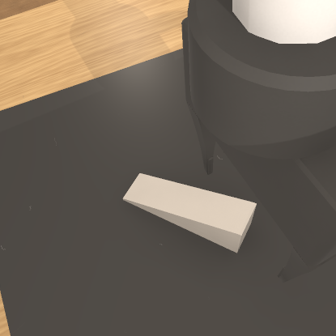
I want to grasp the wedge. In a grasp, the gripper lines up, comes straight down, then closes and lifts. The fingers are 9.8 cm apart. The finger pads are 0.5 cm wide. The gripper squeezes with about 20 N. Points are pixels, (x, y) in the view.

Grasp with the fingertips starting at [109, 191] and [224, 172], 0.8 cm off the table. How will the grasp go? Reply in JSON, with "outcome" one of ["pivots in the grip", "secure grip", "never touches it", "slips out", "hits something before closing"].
{"outcome": "slips out"}
